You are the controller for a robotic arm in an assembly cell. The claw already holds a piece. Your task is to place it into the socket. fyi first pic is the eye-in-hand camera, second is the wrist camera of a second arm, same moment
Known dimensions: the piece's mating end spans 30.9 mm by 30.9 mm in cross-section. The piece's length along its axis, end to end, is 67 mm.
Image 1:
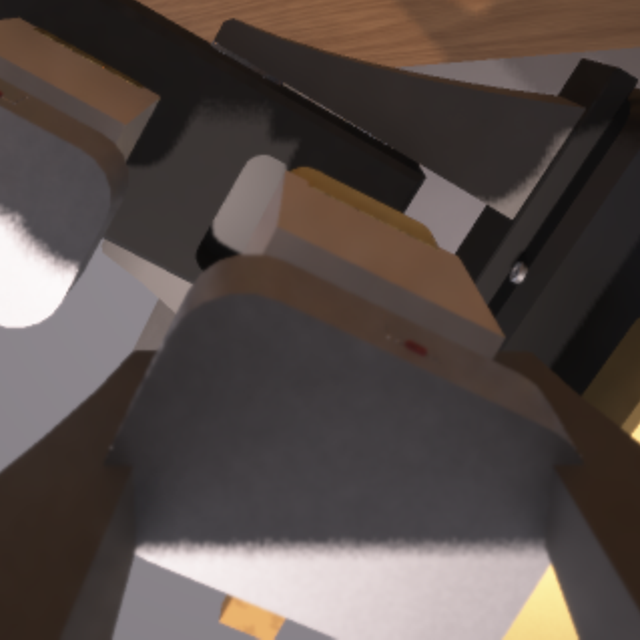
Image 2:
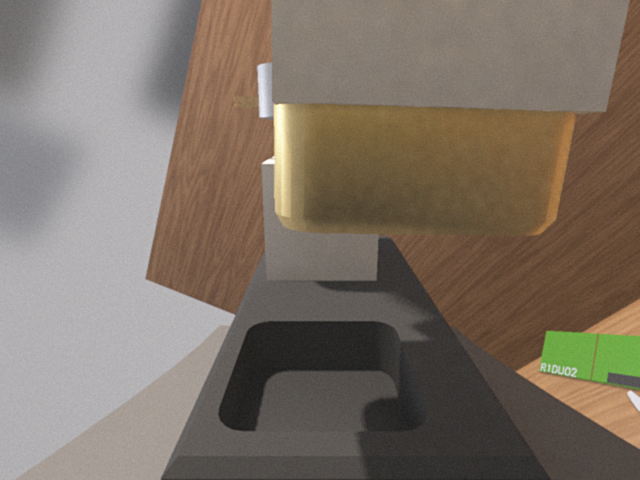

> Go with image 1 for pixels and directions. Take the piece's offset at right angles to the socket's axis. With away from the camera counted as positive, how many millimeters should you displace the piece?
5.4 mm
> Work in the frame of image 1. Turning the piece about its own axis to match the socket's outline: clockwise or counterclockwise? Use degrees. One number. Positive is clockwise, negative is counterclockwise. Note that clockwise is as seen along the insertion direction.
3
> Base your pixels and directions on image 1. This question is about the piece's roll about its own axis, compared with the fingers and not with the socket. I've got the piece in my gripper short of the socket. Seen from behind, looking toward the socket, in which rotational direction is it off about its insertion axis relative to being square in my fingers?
Clockwise
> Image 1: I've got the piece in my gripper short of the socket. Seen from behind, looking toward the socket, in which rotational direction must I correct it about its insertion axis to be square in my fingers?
Counter-clockwise
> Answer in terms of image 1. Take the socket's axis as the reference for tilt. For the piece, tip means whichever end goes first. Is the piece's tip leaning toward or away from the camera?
It's leaning away from the camera.
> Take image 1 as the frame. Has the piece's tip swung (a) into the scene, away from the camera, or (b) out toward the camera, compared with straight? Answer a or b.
a
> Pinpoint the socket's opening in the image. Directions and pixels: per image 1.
x=282, y=239
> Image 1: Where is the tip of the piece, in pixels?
x=329, y=265
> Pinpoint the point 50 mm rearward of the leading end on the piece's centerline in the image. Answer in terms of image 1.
x=339, y=406
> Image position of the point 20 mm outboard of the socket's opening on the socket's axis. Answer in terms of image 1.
x=278, y=273
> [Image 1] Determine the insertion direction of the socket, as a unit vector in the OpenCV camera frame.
[-0.05, -0.23, 0.97]
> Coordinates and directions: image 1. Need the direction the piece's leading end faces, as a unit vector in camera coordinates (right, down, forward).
[-0.04, -0.20, 0.98]
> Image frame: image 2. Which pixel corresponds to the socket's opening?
x=322, y=363
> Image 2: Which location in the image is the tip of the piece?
x=390, y=208
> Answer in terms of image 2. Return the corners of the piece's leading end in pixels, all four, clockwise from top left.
x=289, y=191, x=451, y=194, x=560, y=236, x=280, y=232
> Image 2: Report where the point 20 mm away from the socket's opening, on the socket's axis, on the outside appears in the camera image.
x=322, y=257
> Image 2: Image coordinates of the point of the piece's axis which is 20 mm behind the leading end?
x=402, y=52
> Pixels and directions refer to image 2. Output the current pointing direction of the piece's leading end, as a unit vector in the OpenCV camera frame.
[-0.03, 0.96, 0.26]
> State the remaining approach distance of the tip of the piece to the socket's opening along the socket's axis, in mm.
29.4 mm
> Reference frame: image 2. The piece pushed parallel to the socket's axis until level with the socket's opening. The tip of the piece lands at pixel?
x=380, y=385
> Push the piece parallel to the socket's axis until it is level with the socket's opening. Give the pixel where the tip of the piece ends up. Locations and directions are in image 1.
x=326, y=217
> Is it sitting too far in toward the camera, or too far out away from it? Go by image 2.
Too far in toward the camera
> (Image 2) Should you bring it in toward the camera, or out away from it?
Out away from it
